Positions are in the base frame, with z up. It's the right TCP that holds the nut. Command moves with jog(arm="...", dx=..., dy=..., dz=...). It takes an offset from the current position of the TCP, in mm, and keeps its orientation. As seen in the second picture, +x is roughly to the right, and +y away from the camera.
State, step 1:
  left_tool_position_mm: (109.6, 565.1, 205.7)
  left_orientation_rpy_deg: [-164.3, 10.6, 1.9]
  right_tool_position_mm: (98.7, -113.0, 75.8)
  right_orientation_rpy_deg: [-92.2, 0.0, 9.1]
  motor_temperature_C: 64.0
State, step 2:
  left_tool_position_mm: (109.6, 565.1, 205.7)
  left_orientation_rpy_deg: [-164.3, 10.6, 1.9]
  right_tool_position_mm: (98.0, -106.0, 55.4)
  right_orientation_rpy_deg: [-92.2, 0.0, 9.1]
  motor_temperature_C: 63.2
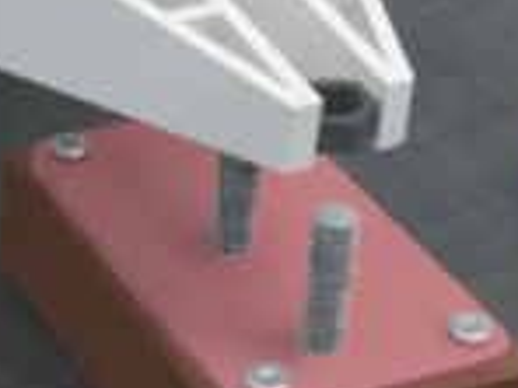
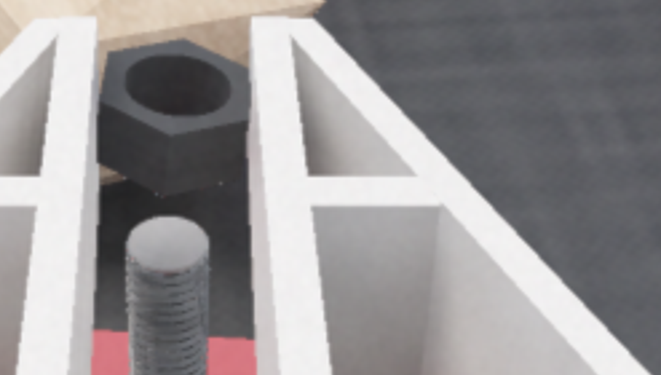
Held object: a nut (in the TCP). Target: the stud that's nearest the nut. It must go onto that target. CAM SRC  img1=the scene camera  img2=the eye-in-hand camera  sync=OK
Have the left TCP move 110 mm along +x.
jog(arm="left", dx=110.0, dy=0.0, dz=0.0)
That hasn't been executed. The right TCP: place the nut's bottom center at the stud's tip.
jog(arm="right", dx=-0.5, dy=2.3, dz=-10.6)
